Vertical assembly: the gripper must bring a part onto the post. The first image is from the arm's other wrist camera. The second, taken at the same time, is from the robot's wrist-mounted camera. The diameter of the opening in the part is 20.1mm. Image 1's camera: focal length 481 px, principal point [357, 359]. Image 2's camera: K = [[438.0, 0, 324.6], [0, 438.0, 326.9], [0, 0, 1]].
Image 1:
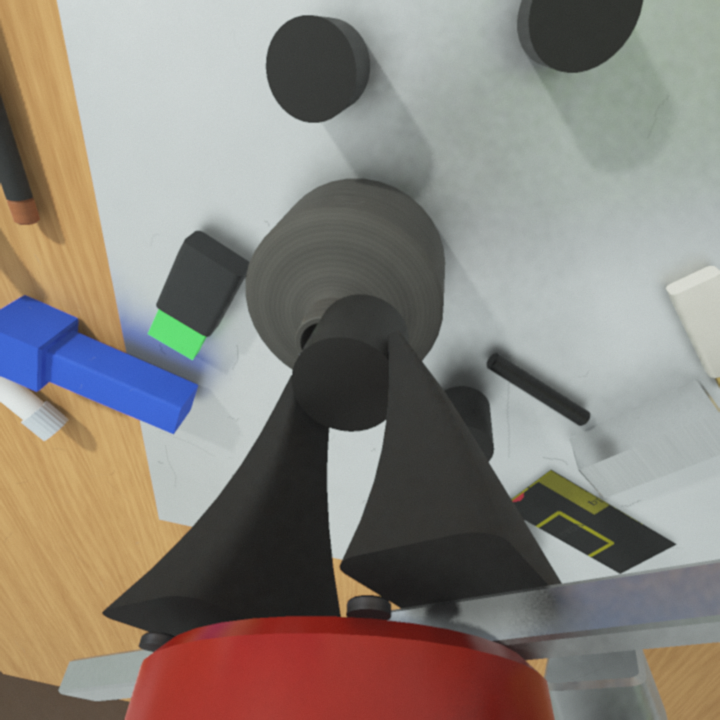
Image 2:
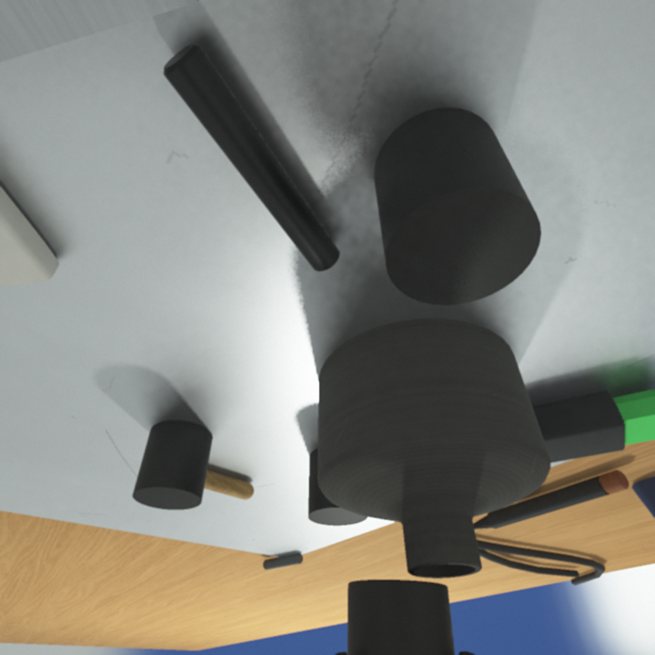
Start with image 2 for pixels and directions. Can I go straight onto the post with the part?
Not yet. Swing the part's rear end 3° right and 4° toward the camera, pivoting on its leading end. Shift the part 12 mm right and 3 mm away from the camera. Then slide it straight on.

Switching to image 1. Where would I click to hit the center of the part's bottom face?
[363, 336]

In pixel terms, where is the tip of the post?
[326, 346]

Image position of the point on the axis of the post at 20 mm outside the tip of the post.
[308, 389]

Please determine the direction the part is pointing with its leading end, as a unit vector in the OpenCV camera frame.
[0.17, -0.47, 0.87]

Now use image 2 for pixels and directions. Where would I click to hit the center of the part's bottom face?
[397, 584]

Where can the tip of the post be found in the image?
[444, 571]

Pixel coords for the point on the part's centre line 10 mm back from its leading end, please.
[399, 634]

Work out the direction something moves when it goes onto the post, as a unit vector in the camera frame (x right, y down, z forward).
[0.00, -0.77, 0.64]

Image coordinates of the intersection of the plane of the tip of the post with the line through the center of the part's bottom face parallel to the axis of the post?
[395, 571]

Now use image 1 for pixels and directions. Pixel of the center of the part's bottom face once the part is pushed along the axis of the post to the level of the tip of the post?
[364, 331]
